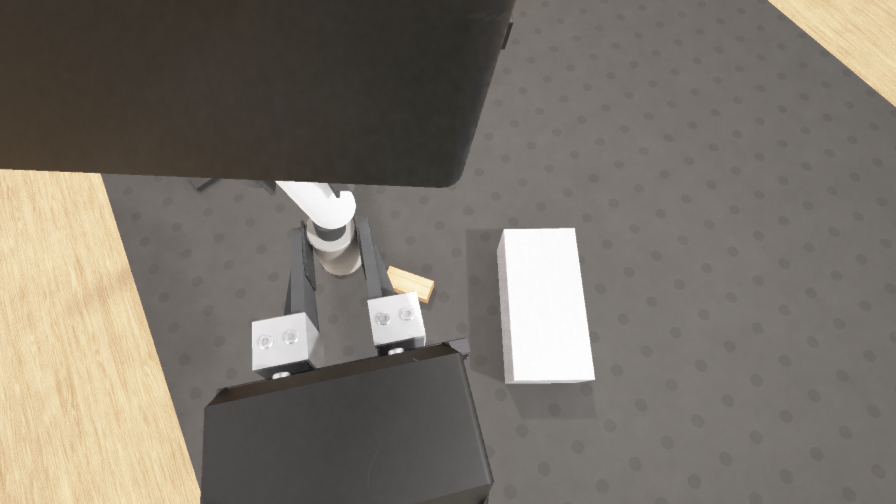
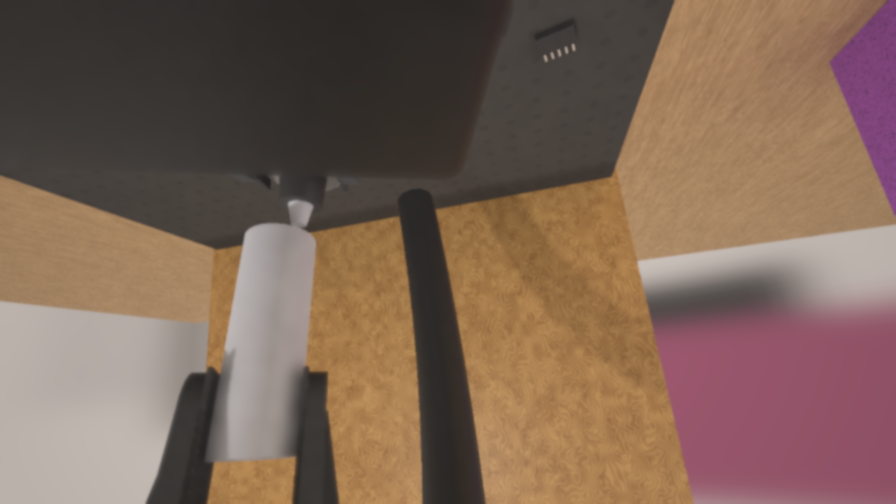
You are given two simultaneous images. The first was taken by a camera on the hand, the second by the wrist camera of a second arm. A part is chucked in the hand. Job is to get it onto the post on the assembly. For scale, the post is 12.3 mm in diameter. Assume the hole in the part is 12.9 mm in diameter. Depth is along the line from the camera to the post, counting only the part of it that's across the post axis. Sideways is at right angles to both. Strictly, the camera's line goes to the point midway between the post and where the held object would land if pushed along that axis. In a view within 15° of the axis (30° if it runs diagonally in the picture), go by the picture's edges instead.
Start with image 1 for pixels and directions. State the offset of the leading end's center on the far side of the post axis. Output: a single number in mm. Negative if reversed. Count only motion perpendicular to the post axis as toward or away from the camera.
-1.6
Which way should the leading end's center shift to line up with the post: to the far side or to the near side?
Far side
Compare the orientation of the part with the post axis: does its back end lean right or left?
Left
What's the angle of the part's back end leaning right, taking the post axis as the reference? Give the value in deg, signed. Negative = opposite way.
-5
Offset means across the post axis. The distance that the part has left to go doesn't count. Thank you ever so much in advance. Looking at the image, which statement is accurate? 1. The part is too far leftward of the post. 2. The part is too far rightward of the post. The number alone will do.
2
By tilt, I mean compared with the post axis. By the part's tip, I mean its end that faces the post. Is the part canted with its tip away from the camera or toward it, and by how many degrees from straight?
Tip away from the camera, 10°
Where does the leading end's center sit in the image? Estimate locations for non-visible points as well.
(332, 206)
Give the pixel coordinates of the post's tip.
(324, 211)
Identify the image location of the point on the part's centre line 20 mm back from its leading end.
(319, 187)
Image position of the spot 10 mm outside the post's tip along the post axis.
(318, 198)
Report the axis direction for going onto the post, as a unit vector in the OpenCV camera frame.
[-0.07, 0.36, 0.93]
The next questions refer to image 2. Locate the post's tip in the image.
(298, 225)
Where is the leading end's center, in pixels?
(281, 240)
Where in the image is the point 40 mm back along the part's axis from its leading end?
(259, 407)
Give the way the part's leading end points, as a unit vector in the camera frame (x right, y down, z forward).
[-0.06, -0.89, 0.45]
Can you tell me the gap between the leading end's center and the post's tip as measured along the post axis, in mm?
4.4 mm
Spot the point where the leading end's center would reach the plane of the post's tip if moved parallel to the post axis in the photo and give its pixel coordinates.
(283, 223)
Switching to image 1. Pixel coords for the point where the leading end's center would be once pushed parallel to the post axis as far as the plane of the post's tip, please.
(334, 212)
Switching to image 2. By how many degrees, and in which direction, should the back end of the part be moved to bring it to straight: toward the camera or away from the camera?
11°, away from the camera
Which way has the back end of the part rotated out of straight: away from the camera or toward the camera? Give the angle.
Toward the camera, 11°
